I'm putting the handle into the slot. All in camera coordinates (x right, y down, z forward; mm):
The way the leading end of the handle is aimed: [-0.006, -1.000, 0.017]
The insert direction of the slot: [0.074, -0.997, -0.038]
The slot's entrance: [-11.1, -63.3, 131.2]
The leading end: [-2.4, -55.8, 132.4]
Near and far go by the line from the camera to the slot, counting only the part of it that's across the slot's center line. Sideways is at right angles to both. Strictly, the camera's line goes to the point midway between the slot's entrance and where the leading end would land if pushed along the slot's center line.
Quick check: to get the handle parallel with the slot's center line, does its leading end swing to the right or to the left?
Right
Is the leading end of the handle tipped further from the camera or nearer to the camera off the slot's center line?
Further
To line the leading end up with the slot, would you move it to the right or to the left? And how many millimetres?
9.3 mm left
